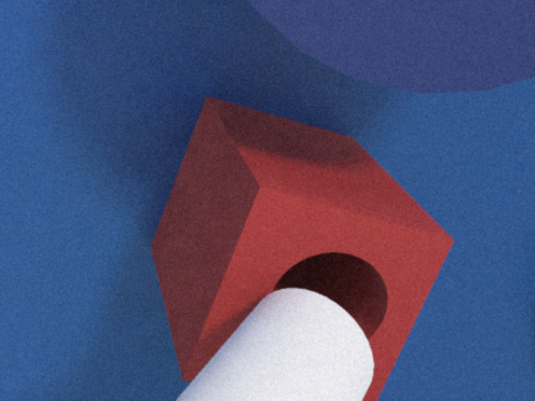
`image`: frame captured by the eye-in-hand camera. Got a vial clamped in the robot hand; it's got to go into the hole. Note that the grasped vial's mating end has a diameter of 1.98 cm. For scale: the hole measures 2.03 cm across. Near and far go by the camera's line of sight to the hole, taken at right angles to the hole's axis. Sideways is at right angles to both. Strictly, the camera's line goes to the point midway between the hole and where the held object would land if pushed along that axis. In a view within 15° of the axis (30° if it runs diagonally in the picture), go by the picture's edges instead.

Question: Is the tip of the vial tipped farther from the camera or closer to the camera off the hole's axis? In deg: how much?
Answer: farther, 23 deg

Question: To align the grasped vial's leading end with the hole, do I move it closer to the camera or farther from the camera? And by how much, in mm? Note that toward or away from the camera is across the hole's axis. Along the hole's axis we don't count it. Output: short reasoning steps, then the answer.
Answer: Tip at (311, 343), hole at (328, 305)
Gap along the axis ≈ 5.6 mm
Pushed straight in, it lands at (300, 321)
Its miss has a component of 2.8 px farther from the camera
Scale that way ≈ 5.05 px/mm
Offset = 2.8 / 5.05 = 0.6 mm
Answer: closer, 0.6 mm

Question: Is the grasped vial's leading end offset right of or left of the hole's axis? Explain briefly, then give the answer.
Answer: Tip at (311, 343), hole at (328, 305)
Gap along the axis ≈ 5.6 mm
Pushed straight in, it lands at (300, 321)
Its miss has a component of 32.1 px left
Scale that way ≈ 5.91 px/mm
Offset = 32.1 / 5.91 = 5.4 mm
Answer: left

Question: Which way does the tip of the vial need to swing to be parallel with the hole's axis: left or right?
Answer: left
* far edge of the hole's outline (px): (352, 349)
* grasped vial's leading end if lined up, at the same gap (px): (340, 326)
